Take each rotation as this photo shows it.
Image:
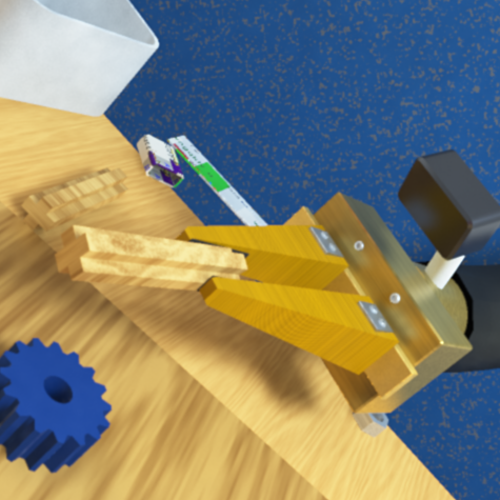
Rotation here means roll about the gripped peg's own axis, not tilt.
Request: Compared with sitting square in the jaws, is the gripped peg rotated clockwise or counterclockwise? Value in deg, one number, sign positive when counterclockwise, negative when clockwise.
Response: -15
